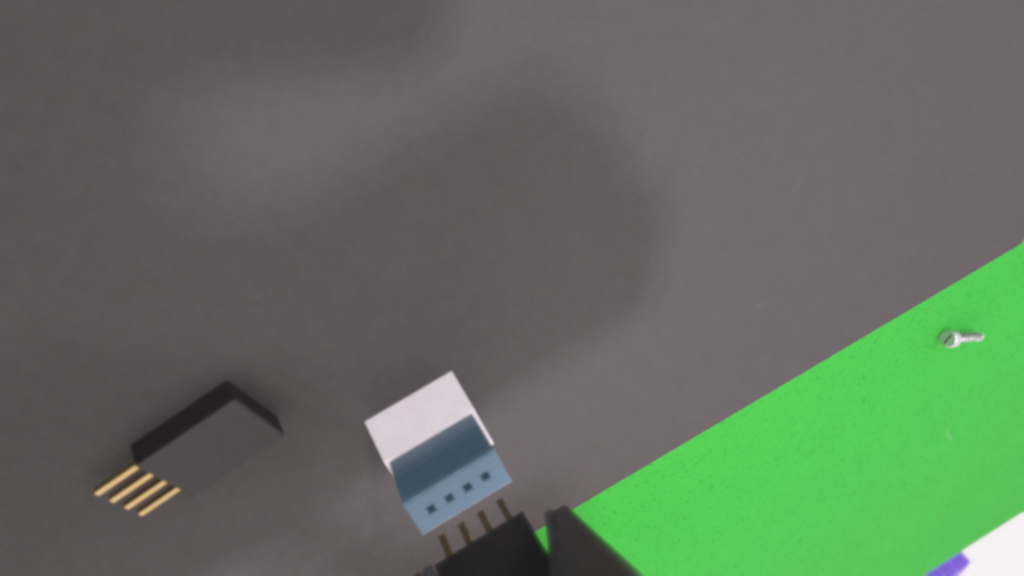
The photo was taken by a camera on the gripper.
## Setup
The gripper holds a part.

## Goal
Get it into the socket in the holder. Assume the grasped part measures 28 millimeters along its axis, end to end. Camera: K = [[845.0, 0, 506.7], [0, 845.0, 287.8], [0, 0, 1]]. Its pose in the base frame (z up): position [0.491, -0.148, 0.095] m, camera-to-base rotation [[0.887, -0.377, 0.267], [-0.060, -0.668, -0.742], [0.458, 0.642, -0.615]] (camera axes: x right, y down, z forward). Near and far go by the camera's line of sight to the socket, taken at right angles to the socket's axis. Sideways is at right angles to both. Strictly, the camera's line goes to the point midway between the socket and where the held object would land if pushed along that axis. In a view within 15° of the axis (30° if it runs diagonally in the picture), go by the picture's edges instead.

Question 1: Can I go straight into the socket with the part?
Yes. It's lined up and straight, so slide it straight in.

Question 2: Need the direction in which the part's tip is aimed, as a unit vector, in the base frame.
[0.10, -0.53, -0.84]

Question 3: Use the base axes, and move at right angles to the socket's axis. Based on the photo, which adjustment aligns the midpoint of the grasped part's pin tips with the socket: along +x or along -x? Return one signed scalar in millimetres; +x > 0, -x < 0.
-0.1

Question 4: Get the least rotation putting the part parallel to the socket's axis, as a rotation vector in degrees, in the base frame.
[0, 0, 0]

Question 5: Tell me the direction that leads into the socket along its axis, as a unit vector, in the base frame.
[0.10, -0.53, -0.84]
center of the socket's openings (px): (458, 493)
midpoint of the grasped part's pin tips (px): (471, 519)
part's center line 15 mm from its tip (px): (495, 570)
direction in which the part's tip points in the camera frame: [-0.27, -0.23, 0.94]
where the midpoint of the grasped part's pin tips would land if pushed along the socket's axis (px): (459, 493)
